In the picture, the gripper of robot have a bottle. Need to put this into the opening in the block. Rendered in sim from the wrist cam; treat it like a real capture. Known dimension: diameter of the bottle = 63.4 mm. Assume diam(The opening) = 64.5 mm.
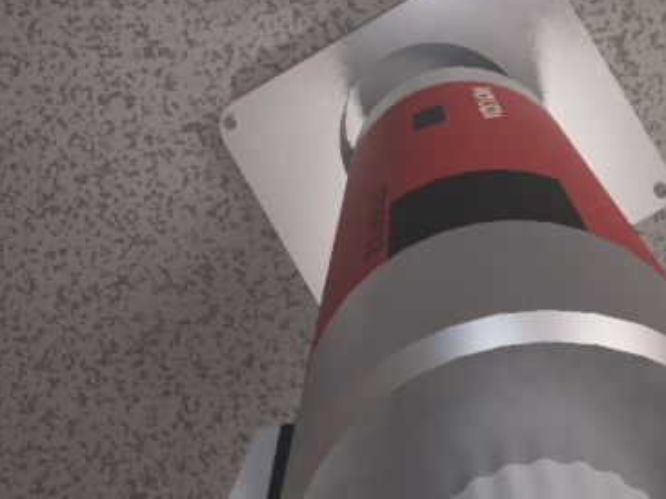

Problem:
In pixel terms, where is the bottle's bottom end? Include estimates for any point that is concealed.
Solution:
(459, 170)
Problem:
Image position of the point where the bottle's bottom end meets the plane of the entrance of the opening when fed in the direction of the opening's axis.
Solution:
(455, 144)
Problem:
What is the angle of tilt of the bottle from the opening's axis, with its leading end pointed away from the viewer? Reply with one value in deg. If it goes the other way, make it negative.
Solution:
-3.9
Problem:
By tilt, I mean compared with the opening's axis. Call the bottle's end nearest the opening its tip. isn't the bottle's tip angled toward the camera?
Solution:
yes
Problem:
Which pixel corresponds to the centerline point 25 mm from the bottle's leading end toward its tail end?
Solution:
(469, 218)
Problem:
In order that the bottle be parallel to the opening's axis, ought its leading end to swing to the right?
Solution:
yes
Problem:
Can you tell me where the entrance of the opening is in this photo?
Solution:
(435, 139)
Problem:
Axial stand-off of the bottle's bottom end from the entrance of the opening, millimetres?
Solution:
21.1 mm
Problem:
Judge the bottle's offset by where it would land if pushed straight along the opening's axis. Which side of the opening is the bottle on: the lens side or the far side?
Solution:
the far side
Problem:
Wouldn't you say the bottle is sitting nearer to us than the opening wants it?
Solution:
No
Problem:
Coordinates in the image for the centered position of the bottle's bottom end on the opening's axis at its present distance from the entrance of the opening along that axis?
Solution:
(436, 164)
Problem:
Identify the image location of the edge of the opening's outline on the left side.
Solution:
(339, 147)
